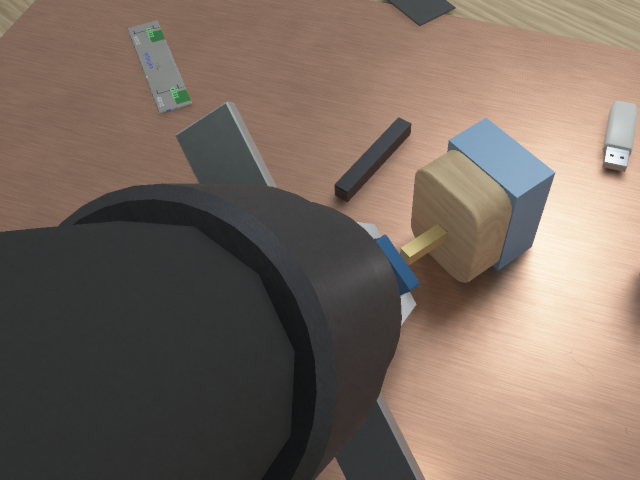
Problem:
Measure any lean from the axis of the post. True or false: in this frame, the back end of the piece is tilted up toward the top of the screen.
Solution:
False

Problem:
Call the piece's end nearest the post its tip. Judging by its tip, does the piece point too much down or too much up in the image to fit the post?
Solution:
up

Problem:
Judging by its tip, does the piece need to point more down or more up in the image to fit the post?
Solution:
down

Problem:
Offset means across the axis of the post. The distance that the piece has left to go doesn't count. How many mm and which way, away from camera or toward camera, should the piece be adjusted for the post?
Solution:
4.0 mm away from the camera.

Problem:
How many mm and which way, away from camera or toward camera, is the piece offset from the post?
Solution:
4.0 mm toward the camera.

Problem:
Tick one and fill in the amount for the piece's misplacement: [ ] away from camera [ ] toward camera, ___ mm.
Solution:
Toward camera, 4.0 mm

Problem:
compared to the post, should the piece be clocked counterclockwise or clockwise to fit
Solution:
counterclockwise

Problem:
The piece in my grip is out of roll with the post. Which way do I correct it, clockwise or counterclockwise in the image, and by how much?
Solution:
Counterclockwise, by 29°.

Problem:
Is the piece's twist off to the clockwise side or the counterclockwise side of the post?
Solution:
clockwise
